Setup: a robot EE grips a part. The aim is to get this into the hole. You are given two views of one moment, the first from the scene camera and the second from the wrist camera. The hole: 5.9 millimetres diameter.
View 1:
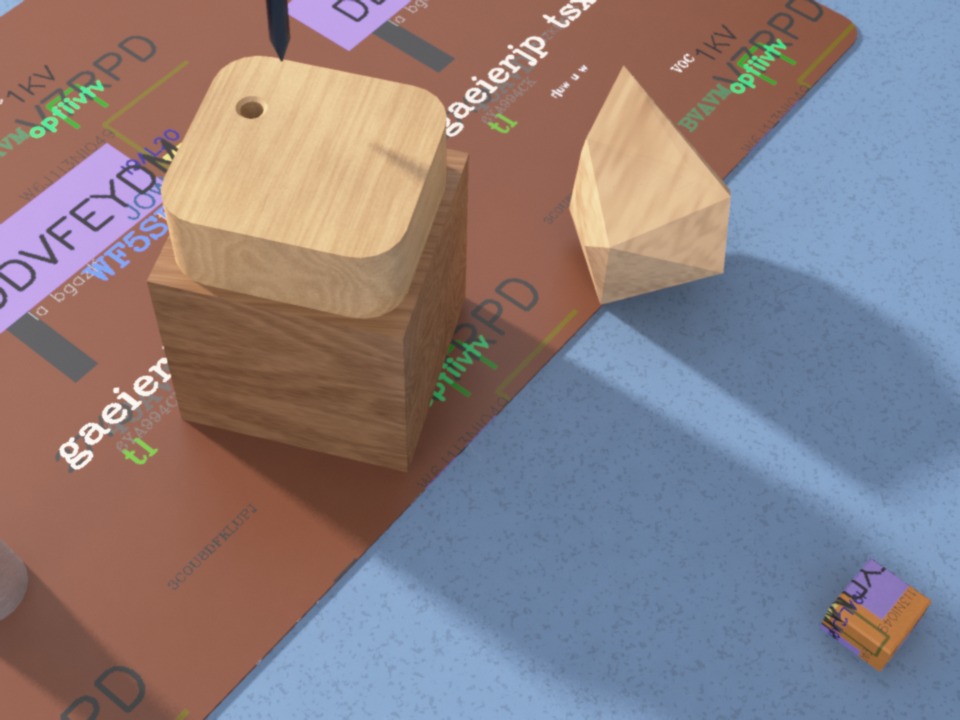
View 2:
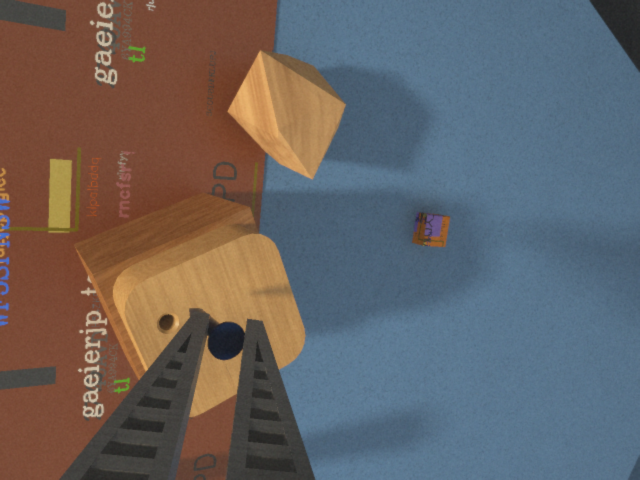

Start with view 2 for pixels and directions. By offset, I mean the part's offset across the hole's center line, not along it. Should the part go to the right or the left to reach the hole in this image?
The left

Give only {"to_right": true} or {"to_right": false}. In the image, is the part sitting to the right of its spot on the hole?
{"to_right": true}

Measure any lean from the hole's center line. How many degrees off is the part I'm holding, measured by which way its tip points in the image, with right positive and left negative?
-2°

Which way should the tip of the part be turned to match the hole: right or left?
Right

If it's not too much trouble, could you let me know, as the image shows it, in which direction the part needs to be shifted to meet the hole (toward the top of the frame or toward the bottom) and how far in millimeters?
Toward the bottom of the frame, 7.8 mm
